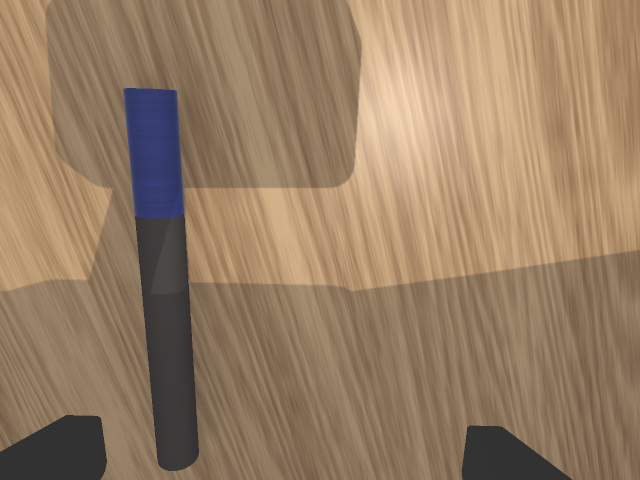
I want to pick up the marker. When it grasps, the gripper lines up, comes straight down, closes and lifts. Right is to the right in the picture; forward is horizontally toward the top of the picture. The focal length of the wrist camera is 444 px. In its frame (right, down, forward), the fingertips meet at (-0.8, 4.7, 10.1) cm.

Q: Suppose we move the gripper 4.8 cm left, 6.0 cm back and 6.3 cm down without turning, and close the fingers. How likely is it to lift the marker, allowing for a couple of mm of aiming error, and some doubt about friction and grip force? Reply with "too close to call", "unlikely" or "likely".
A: too close to call

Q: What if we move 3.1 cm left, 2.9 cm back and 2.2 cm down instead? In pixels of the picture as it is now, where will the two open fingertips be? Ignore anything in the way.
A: (46, 469) and (325, 477)

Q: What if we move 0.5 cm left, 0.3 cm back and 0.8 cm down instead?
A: (100, 428) and (432, 437)

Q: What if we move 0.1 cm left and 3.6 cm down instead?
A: (158, 356) and (425, 363)

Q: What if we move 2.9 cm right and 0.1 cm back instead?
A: (228, 444) and (591, 454)

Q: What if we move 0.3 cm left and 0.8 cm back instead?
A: (95, 467) and (448, 477)
